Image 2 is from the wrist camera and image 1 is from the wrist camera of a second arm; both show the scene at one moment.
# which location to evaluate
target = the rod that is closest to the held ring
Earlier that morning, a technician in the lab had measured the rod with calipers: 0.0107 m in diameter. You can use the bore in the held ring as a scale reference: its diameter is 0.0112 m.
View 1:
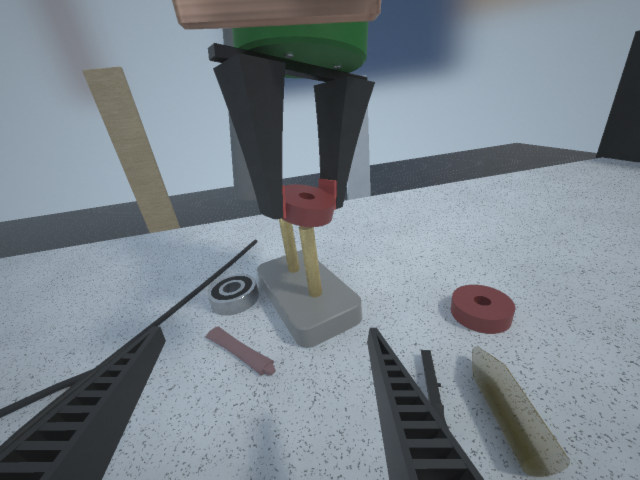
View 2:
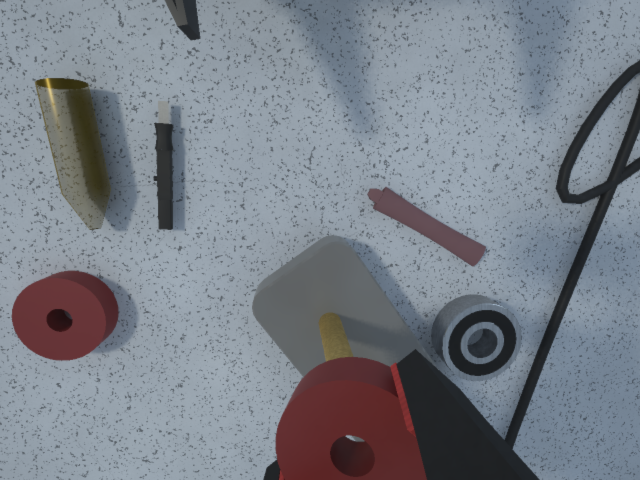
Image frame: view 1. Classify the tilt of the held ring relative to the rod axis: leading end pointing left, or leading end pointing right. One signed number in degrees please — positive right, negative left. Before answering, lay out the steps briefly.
Leading end at (304, 213)
10 mm back along its center line: (306, 199)
If it were straight, that would be at (302, 199)
The difference has a component of 4.0 px right
At about 1.48 px/mm, that's 4.0 / 1.48 = 2.7 mm
Its back end leans asin(2.7 / 10) = 16° that way, so its leading end points left
Final answer: -16

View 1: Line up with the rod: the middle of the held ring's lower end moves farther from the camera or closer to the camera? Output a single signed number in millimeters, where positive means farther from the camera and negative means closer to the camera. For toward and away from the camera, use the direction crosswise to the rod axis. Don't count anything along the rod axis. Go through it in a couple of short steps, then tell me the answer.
View 1: leading end at (304, 213), rod at (306, 226)
View 2: leading end at (357, 423), rod at (350, 400)
Let g be the gap along the axis, d the offset away from view 1's camera, and s the offset to the right in view 1
s ≈ -0.1 mm
In view 1 it looks 9.6 mm out along the axis: 0.92 g + 0.39 d = 9.6
In view 2 it looks 6.2 mm out along the axis: 0.59 g + 0.81 d - 0.02 s = 6.2
Solving: g = 10.4 mm, d = 0.1 mm
Final answer: -0.1

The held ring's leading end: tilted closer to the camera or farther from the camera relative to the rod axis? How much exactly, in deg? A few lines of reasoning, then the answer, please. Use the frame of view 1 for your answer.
If it were straight, the held ring would be seen about 70° from end-on
It's seen about 64° from end-on
Its back end leans 70 - 64 = 6° closer to the camera, so its leading end points farther from the camera
Final answer: Farther, 6°
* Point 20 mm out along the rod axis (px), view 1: (302, 199)
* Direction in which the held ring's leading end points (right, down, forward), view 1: [-0.18, 0.84, 0.51]
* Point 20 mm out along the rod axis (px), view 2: (364, 449)
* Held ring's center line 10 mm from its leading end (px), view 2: (353, 448)
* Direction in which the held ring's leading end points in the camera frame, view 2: [0.20, -0.13, 0.97]
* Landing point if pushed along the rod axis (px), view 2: (351, 400)
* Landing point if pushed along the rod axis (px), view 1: (305, 226)
